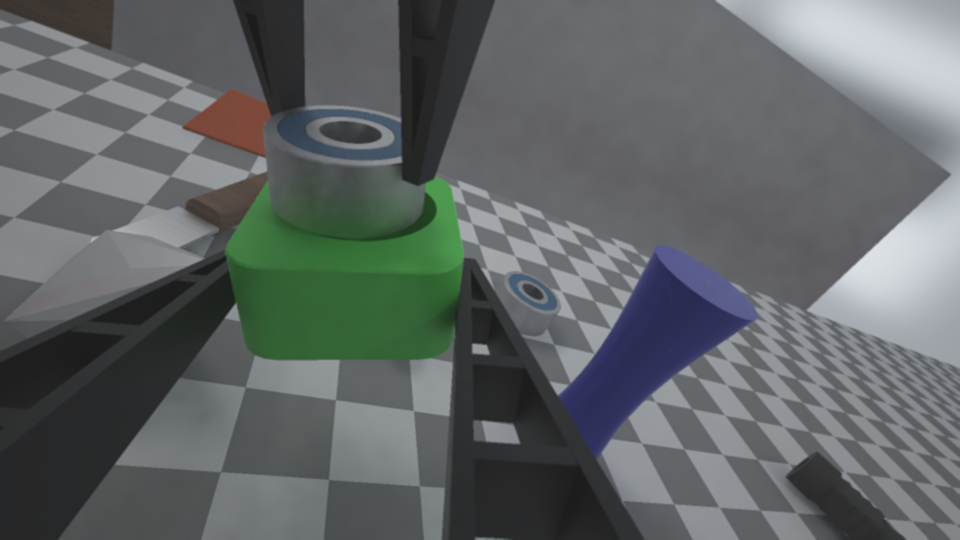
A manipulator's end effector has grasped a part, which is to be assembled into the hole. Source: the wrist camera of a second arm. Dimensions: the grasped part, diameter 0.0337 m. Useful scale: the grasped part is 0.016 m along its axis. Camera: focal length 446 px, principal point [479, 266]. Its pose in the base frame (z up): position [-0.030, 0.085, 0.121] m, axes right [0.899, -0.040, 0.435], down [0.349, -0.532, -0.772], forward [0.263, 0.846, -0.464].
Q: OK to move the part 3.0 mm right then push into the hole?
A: Not yet. Tilt the part's back end 2.4° left and 2.7° to the far side, pivoting on its leading end. Then make that move, and slide it straight in.

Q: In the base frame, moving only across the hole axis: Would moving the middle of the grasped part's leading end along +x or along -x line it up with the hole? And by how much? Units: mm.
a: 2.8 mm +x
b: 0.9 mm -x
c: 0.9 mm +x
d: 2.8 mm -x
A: a

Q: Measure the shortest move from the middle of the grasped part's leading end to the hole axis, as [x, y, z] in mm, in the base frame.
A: [2.8, 0.6, 0.9]

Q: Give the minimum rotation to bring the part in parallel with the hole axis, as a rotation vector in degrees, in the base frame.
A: [-2, -3, -1]

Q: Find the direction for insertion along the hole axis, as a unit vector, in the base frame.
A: [0.32, 0.02, -0.95]
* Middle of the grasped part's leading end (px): [350, 198]
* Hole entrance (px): [363, 203]
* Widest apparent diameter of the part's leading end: 153 px
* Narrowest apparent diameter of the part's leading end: 70 px
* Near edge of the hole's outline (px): [365, 241]
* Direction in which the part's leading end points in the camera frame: [-0.18, 0.80, 0.57]
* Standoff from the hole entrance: 1.4 mm
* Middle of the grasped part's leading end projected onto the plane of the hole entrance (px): [350, 203]
